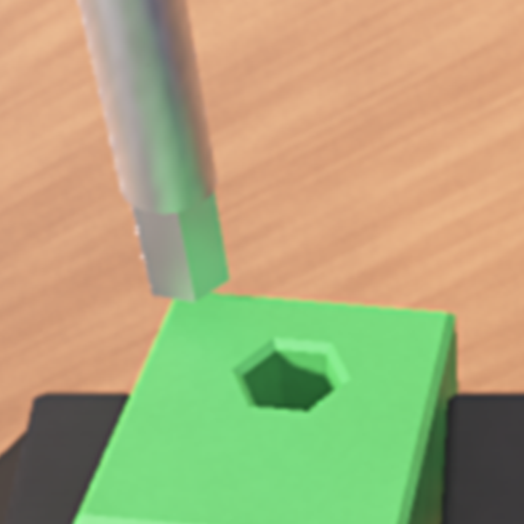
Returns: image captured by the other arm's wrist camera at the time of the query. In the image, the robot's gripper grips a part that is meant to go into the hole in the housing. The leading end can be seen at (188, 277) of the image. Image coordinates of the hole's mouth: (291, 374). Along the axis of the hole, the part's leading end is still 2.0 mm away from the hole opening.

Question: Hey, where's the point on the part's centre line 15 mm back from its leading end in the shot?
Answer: (159, 132)
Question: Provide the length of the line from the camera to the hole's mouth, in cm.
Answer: 13.1 cm
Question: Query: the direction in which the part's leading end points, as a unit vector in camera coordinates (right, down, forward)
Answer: [-0.02, 0.68, 0.73]
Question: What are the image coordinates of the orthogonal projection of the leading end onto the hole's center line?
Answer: (288, 355)
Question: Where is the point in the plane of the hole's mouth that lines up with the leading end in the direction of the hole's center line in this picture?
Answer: (191, 295)
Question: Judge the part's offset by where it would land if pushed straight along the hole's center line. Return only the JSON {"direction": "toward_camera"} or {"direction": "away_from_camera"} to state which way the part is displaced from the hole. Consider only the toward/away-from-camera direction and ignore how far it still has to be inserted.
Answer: {"direction": "away_from_camera"}
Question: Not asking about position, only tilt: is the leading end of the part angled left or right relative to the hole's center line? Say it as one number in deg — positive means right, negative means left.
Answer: 1
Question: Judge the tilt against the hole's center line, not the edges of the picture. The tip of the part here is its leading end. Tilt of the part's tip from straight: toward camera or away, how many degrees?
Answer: Away, 3°
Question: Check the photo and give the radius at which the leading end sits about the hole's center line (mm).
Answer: 13.9
